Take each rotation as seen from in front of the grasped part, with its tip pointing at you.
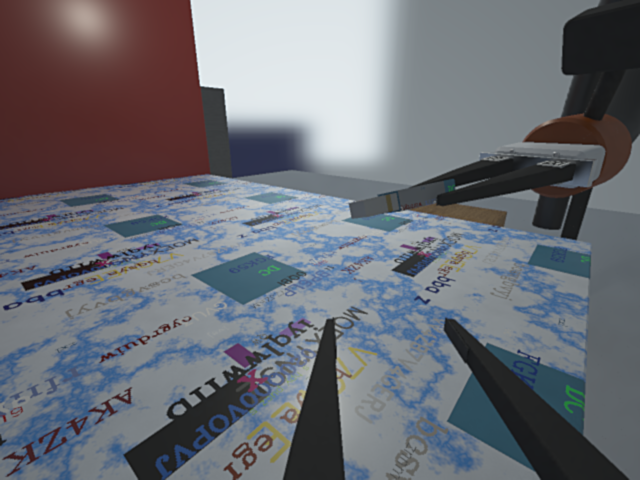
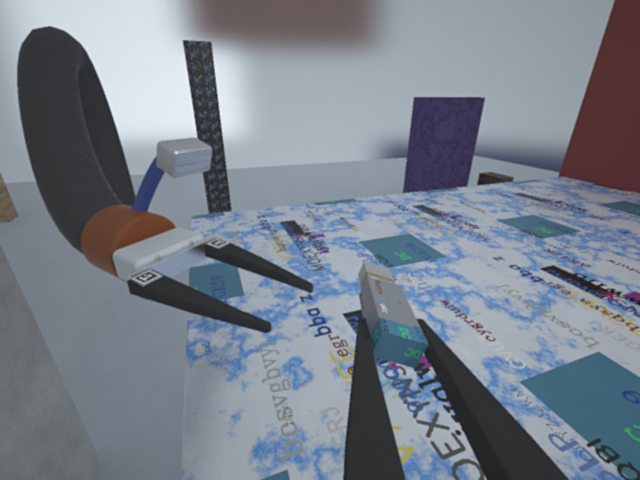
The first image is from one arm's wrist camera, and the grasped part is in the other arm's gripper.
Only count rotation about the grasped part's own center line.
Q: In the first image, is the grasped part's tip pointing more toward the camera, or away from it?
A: Toward

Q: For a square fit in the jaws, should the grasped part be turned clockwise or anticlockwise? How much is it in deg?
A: Clockwise, 18°

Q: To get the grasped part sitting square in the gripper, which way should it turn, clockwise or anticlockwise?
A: Clockwise
